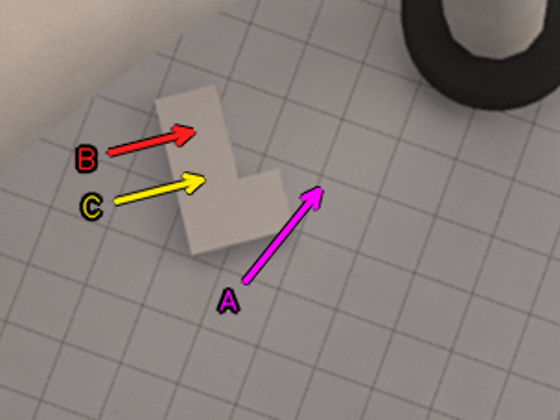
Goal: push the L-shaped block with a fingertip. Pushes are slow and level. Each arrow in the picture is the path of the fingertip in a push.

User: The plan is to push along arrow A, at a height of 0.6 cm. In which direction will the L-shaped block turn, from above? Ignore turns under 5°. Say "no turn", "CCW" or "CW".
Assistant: CCW
